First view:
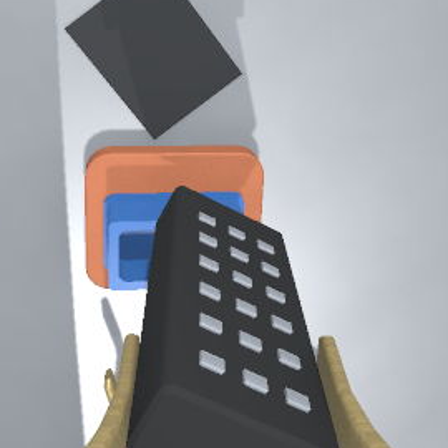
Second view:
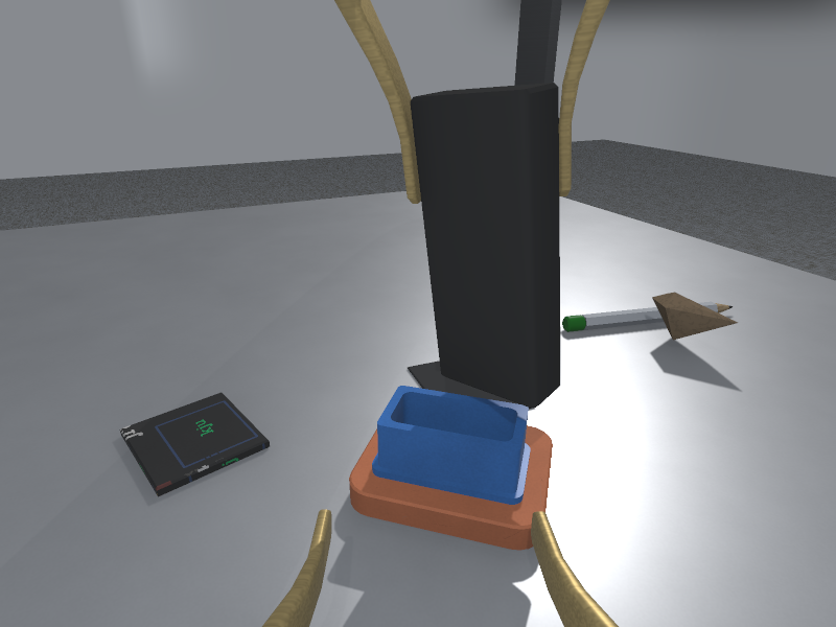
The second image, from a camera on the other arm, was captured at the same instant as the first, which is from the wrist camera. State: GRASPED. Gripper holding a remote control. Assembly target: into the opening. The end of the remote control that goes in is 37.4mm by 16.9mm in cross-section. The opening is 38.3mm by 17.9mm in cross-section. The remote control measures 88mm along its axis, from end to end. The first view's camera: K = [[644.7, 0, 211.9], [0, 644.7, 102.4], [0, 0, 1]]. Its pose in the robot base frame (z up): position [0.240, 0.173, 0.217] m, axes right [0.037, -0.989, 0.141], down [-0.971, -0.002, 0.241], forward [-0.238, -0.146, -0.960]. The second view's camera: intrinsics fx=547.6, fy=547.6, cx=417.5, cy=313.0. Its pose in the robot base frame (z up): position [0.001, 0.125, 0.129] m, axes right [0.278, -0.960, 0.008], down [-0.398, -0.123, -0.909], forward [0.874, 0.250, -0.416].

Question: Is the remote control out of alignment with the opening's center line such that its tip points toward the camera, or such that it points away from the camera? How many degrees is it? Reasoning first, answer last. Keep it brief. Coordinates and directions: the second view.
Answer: If it were straight, the remote control would be seen about 59° from end-on
It's seen about 58° from end-on
Its rear end leans 59 - 58 = 1° toward the camera, so its tip points away from the camera
Final answer: 1° away
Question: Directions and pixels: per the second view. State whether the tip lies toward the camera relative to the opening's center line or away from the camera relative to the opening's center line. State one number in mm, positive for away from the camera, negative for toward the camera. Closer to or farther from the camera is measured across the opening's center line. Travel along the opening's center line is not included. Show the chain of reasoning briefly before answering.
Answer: The second view: tip at (498, 380), opening at (454, 414)
The first view: tip at (219, 230), opening at (178, 254)
Let g be the gap along the axis, d the offset away from the second view's camera, and s the offset to the right in the second view
s ≈ 13.3 mm
In the second view it looks 11.7 mm out along the axis: 0.82 g + 0.57 d - 0.03 s = 11.7
In the first view it looks -4.7 mm out along the axis: 0.46 g - 0.88 d + 0.04 s = -4.7
Solving: g = 7.8 mm, d = 10.0 mm
Final answer: +10.0
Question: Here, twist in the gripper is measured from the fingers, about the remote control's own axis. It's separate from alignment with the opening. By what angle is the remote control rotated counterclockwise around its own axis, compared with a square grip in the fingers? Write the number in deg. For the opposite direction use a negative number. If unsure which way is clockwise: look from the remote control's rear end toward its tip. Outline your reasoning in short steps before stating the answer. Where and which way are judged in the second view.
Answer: Across its tip, its midline runs from (456, 366) to (546, 397)
Square in the fingers, that would run from (445, 378) to (554, 383)
So it's rolled about 27° clockwise
Final answer: -27
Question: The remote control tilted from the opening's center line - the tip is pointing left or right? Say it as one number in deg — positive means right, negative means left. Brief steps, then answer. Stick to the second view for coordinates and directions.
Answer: Tip at (498, 380)
50 mm back along its center line: (489, 232)
If it were straight, that would be at (510, 230)
The difference has a component of 21.4 px left
At about 3.53 px/mm, that's 21.4 / 3.53 = 6.1 mm
Its rear end leans asin(6.1 / 50) = 7° that way, so its tip points right
Final answer: +7
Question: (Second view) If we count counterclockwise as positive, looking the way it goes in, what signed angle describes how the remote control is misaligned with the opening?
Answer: -26°
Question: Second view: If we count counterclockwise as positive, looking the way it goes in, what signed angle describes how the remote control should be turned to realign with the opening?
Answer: 26°
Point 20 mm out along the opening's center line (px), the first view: (184, 286)
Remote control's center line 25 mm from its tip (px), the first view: (222, 273)
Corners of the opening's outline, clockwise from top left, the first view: (118, 230), (238, 227), (235, 277), (118, 282)
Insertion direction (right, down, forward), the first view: [-0.14, -0.24, 0.96]
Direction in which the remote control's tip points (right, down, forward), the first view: [-0.02, -0.28, 0.96]
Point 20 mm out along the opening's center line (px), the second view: (456, 359)
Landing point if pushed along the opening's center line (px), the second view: (497, 400)
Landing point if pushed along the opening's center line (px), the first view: (215, 219)
